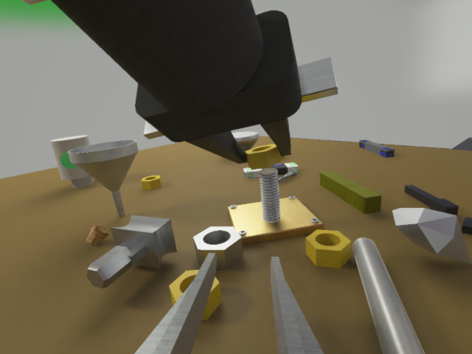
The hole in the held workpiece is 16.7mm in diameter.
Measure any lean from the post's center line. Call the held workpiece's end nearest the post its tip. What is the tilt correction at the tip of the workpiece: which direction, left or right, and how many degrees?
Left, 8°
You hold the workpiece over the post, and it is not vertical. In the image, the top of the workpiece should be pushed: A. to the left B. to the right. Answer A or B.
B
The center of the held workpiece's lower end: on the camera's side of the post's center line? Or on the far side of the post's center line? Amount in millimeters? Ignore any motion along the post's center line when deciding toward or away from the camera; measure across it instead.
Unclear from this view: probably between 7.0 mm to the camera's side and 6.0 mm to the far side. I'd look again from closer, or from another side.
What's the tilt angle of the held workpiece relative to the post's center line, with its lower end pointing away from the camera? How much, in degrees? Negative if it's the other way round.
-1
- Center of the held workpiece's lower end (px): [264, 164]
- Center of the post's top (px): [268, 170]
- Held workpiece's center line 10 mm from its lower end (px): [262, 152]
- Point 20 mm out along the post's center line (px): [266, 146]
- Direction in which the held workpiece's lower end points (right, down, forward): [0.24, 0.94, 0.26]
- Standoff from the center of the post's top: 4.8 mm
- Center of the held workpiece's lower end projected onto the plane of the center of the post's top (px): [265, 169]
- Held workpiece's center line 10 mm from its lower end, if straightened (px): [263, 152]
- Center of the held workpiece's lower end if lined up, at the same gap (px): [268, 164]
